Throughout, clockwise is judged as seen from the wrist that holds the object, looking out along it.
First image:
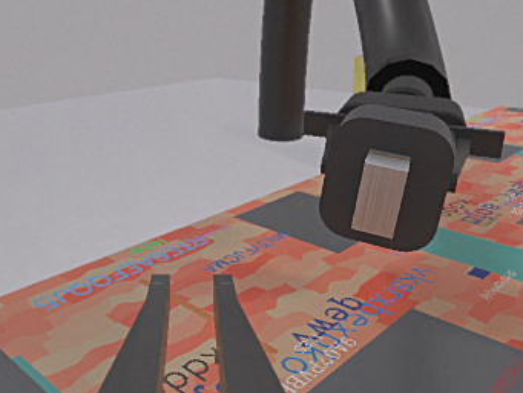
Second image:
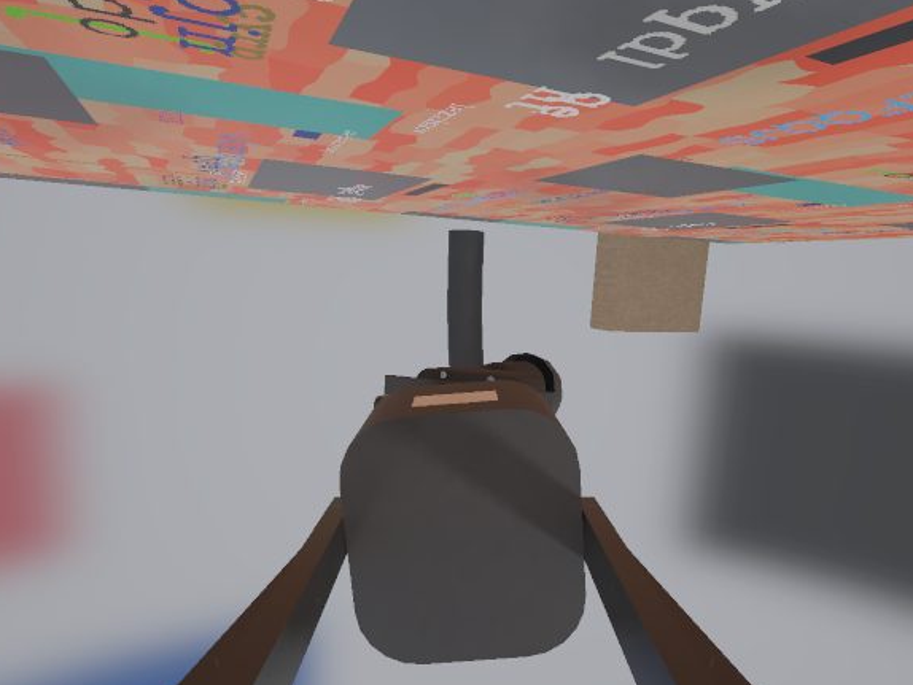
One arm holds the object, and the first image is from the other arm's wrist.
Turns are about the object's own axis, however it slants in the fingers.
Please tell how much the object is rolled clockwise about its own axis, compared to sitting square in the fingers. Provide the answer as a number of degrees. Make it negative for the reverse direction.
-5
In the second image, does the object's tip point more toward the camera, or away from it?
away
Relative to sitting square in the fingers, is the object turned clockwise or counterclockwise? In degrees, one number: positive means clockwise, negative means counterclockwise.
-5
